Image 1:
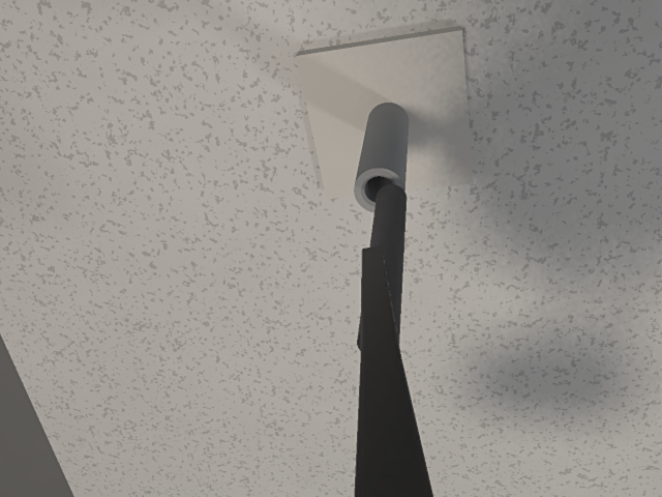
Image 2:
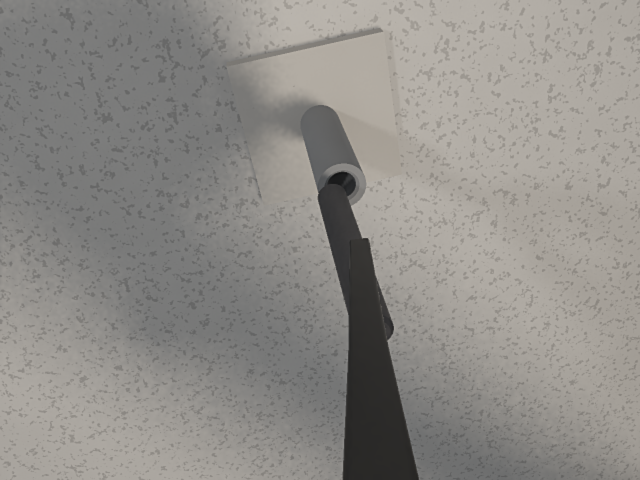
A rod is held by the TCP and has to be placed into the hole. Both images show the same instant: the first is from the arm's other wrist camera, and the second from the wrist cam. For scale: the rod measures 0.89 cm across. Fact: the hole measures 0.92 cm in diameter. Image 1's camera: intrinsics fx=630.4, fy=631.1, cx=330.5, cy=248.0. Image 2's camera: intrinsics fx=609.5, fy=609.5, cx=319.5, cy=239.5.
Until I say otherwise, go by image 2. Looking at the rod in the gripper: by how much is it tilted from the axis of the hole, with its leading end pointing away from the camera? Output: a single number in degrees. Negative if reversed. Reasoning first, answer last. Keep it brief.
If it were straight, the rod would be seen about 28° from end-on
It's seen about 28° from end-on
Its tail end leans 28 - 28 = 0°
=> 0
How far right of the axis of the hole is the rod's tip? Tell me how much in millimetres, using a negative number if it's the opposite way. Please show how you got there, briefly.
Leading end at [331, 195], hole at [342, 186]
Gap along the axis ≈ 4.3 mm
Pushed straight in, it lands at [329, 189]
Its miss has a component of 12.7 px left
Scale that way ≈ 3.22 px/mm
Offset = 12.7 / 3.22 = 3.9 mm
=> -3.9
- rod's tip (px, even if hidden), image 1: [391, 196]
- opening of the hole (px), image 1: [379, 191]
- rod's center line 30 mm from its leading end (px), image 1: [386, 252]
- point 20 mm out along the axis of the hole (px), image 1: [374, 225]
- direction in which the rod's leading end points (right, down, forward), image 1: [0.12, -0.54, 0.83]
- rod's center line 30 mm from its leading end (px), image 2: [347, 247]
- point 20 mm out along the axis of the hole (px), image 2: [352, 217]
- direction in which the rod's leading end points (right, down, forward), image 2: [-0.12, -0.51, 0.85]
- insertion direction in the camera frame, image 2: [-0.12, -0.51, 0.85]
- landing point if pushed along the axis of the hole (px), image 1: [392, 189]
